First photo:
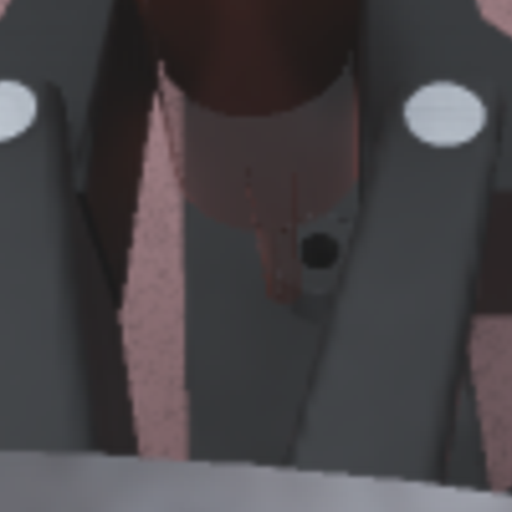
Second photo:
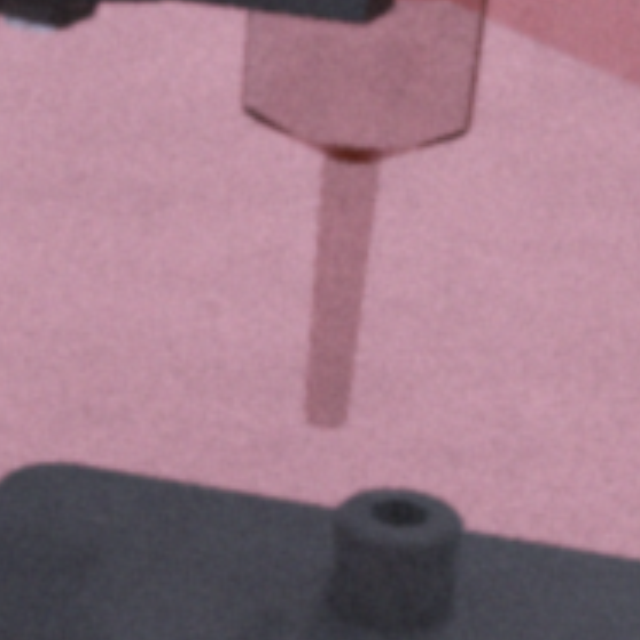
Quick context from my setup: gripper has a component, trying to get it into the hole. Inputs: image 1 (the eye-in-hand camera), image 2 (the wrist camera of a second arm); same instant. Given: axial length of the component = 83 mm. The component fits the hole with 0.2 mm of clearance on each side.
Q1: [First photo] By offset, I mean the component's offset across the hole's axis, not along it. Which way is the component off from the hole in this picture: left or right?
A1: left

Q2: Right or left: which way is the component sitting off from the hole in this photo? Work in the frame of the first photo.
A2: left

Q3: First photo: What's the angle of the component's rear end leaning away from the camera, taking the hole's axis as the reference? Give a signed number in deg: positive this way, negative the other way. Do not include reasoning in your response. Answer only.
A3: 2

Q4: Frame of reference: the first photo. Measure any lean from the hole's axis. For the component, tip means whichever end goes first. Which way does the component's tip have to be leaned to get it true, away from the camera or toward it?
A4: Away

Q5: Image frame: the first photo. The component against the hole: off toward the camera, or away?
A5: toward the camera
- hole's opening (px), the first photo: (319, 251)
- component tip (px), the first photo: (283, 290)
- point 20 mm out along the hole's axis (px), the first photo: (307, 145)
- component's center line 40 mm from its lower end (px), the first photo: (252, 23)
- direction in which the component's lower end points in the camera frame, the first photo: [0.00, 0.68, 0.73]
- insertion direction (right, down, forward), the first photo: [0.02, 0.66, 0.75]
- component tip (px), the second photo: (325, 420)
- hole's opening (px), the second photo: (399, 513)
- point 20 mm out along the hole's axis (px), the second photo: (424, 259)
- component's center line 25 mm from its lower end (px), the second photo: (357, 97)
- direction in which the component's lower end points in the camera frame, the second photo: [-0.08, 0.87, 0.49]
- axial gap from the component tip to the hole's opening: 0.0049 m
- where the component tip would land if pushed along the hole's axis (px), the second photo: (321, 477)
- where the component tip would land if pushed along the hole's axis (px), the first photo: (287, 312)

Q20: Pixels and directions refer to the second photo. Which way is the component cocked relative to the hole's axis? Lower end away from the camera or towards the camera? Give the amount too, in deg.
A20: away, 2°

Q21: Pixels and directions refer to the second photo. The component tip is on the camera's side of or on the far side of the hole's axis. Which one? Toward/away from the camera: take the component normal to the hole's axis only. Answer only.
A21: far side

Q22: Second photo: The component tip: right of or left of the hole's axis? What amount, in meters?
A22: left, 0.0062 m
